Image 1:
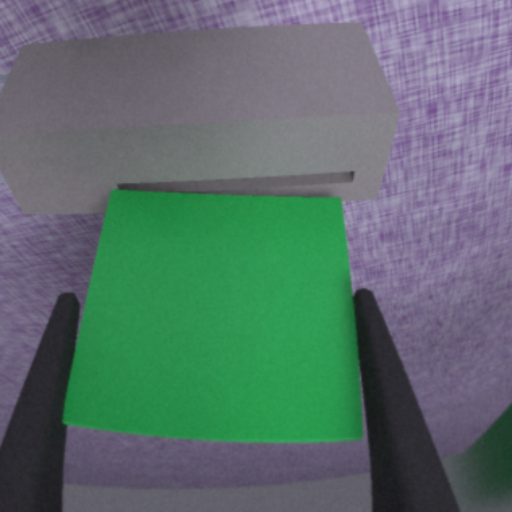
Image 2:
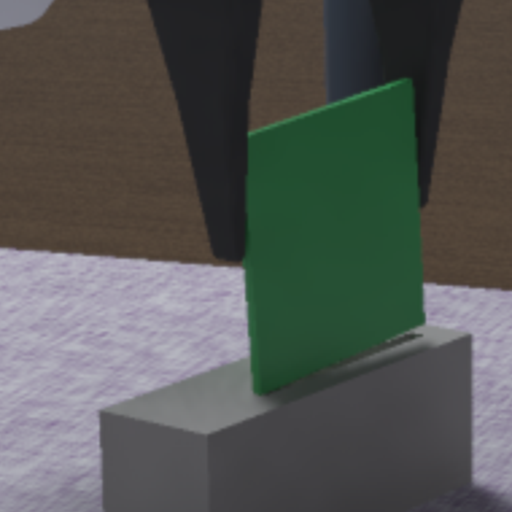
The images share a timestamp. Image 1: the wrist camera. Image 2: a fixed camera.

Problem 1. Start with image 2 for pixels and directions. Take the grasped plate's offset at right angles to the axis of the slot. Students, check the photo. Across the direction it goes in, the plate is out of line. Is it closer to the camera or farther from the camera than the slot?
Closer

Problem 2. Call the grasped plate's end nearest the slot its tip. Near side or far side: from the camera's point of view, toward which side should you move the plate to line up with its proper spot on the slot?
Far side

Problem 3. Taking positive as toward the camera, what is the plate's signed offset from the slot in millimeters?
+3.3 mm

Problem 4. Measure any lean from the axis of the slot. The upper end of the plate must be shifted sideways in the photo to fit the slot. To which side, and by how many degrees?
Right, 2°

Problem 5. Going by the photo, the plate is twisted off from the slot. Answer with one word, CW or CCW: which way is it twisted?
CW

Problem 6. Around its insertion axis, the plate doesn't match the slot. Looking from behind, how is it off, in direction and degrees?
Clockwise by 3°

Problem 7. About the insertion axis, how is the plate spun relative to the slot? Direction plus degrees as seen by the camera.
CW 3°

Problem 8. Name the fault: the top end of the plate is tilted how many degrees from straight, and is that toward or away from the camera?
3 degrees toward the camera

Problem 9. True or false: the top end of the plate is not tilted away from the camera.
True

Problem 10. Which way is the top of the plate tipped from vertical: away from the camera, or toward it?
toward
